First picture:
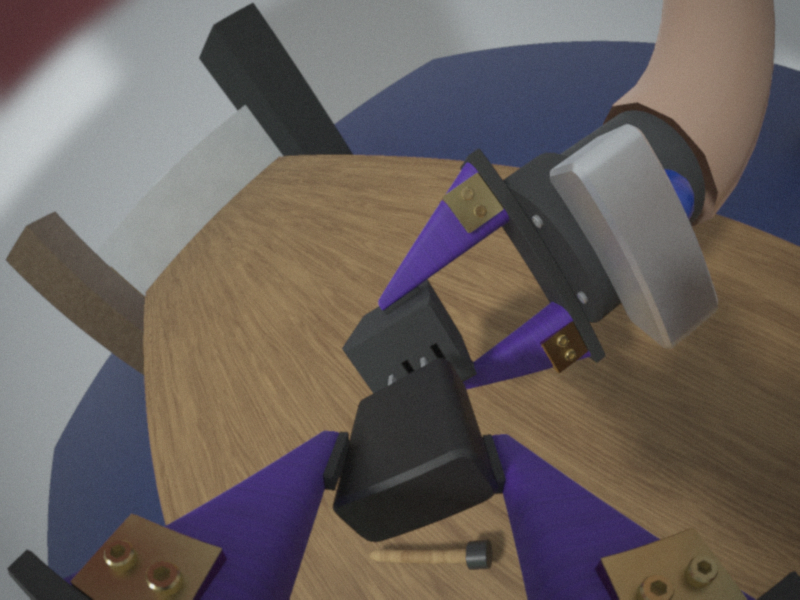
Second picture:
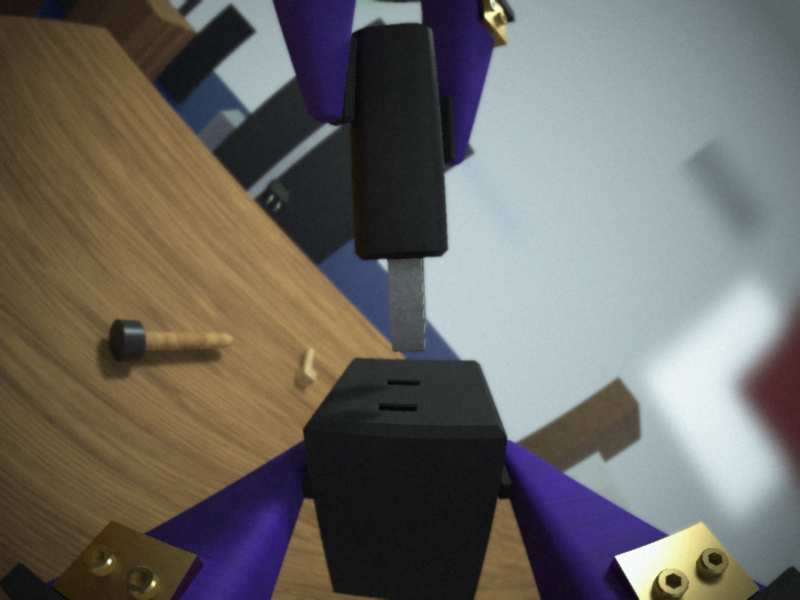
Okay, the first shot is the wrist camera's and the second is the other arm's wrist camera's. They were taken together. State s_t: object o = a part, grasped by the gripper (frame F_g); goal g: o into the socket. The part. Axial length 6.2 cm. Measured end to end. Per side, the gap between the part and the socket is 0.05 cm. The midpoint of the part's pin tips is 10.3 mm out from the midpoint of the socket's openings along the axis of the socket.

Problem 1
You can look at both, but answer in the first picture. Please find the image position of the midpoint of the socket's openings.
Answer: (423, 361)

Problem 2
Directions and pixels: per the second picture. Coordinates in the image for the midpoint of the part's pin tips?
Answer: (411, 341)

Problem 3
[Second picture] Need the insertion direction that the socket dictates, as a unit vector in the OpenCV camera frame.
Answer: [0.00, 0.99, 0.15]

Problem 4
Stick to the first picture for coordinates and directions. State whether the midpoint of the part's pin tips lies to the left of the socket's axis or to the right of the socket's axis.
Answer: Left

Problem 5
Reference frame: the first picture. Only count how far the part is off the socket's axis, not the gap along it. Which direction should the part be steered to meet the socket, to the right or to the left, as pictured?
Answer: It should be steered to the right.

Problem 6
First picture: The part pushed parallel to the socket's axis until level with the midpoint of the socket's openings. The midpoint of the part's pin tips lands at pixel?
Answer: (411, 362)

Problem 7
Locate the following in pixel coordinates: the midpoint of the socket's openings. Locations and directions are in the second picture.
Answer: (399, 393)

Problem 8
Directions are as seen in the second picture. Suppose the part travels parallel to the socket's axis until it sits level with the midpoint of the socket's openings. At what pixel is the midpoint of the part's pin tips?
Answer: (410, 386)

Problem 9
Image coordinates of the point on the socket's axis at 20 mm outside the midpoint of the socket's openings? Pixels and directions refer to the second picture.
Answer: (399, 299)

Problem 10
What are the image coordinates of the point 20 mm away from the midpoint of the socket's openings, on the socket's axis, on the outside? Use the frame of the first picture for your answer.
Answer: (424, 383)

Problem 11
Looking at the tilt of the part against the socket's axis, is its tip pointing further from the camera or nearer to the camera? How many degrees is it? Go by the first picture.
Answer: Nearer, 2°

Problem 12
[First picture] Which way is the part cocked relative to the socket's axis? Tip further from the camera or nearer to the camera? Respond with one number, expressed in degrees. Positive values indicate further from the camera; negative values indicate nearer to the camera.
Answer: -2

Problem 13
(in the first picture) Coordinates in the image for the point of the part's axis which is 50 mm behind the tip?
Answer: (413, 467)

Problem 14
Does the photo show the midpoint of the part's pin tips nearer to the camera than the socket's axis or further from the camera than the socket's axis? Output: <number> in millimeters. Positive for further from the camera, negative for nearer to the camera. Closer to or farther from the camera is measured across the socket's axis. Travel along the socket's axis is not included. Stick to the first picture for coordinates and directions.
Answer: 0

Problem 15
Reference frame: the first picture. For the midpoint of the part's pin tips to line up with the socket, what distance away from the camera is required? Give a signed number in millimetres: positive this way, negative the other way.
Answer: 0

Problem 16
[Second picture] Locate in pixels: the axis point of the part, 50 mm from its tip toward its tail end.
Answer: (399, 107)

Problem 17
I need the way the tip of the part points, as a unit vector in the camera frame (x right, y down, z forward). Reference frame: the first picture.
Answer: [0.02, -0.22, 0.97]

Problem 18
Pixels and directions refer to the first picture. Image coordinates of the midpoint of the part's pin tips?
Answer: (411, 373)

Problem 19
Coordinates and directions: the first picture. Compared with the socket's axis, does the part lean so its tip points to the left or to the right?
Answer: Left

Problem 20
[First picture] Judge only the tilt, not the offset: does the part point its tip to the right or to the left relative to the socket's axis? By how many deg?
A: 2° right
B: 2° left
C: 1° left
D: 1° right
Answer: B

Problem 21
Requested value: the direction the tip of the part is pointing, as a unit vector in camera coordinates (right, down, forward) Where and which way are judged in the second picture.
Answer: [0.05, 0.99, 0.16]

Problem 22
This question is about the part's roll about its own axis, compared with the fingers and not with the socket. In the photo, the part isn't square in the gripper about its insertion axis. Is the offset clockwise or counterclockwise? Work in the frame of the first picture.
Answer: Counterclockwise

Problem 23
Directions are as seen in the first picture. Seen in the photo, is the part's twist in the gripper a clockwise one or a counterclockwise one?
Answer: It's a counterclockwise twist.

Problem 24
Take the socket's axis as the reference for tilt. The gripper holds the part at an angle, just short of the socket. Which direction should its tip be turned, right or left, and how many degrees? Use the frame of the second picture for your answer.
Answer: Left, 3 degrees

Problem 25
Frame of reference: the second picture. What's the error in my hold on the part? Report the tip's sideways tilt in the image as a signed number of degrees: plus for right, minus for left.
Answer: 3°
